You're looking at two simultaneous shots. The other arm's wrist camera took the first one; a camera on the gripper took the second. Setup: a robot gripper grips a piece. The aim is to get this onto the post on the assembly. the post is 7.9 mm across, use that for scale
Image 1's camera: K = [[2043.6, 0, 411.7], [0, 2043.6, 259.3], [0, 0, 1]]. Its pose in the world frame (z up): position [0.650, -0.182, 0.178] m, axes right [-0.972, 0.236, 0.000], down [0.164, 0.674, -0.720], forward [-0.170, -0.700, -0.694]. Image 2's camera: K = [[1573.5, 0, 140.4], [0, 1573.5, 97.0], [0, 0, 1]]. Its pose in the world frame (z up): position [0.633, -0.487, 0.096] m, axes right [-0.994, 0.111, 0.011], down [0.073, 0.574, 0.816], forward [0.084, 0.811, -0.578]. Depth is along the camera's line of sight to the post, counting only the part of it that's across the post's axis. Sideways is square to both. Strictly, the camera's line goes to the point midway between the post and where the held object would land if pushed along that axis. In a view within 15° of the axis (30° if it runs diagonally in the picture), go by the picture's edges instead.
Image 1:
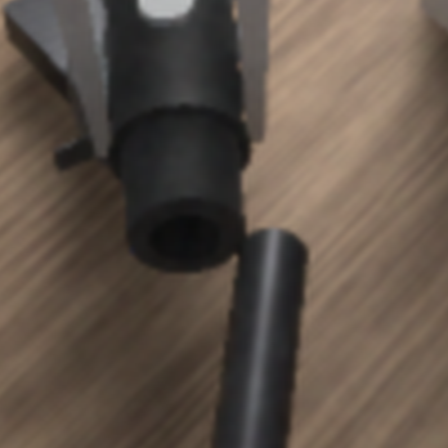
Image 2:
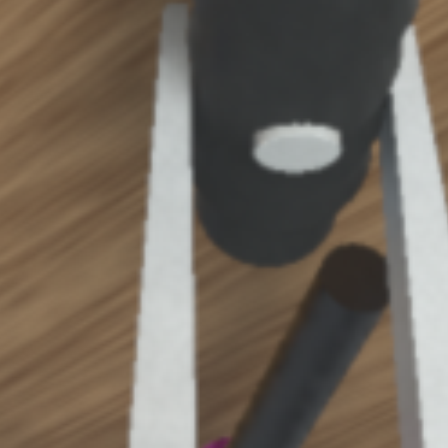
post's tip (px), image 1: (273, 253)
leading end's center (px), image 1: (187, 238)
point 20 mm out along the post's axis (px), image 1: (287, 137)
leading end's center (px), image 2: (266, 202)
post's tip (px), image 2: (358, 277)
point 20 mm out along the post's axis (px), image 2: (419, 170)
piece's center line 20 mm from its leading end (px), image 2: (282, 108)
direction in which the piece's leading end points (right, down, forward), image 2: [0.00, 0.46, 0.89]
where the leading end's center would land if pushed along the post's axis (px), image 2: (252, 234)
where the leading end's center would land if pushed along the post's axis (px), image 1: (180, 276)

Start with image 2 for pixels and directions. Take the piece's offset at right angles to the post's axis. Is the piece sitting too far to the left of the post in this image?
Yes

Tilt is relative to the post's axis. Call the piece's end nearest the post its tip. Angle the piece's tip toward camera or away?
toward

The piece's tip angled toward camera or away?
away
